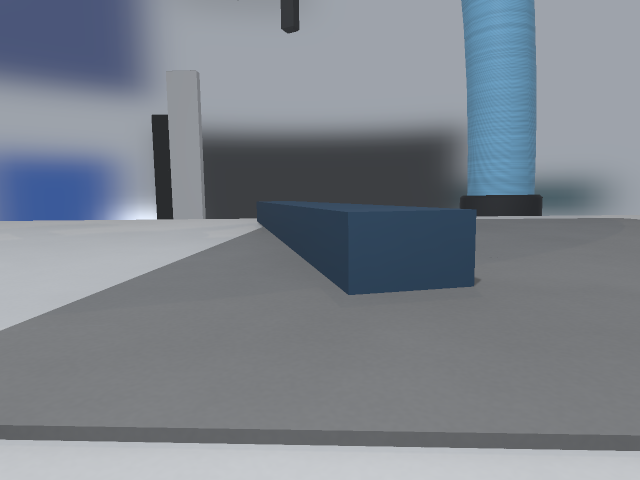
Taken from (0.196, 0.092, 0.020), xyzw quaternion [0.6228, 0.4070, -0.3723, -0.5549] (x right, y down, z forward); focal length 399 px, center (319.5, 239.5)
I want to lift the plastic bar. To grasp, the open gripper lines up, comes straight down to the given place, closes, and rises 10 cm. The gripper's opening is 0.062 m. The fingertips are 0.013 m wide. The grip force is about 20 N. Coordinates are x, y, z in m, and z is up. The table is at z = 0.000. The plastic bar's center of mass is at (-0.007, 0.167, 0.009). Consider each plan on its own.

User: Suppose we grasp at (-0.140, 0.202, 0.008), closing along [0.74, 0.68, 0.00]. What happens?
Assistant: A finger catches its edge, and pushes it aside.

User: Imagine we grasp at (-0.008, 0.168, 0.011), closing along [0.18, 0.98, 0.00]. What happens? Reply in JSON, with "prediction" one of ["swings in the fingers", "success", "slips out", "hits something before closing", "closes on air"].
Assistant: {"prediction": "success"}

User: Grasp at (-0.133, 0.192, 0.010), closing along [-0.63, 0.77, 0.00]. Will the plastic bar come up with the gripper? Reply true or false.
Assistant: false

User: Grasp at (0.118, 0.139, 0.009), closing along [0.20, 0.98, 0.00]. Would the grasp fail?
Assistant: No

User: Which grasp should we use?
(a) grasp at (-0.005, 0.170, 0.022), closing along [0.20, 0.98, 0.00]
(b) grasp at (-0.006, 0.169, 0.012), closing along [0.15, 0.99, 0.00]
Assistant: (b)

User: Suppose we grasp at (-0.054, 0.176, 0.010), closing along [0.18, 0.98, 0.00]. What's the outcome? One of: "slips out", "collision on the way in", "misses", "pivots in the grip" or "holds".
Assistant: holds

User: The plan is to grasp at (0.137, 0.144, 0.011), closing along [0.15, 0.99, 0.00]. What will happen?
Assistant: The fingers miss it, and close on air.

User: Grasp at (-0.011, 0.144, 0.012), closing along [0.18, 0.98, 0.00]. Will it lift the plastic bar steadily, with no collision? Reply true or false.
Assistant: false

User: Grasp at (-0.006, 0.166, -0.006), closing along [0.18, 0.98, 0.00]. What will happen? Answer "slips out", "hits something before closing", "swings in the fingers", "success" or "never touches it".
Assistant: hits something before closing
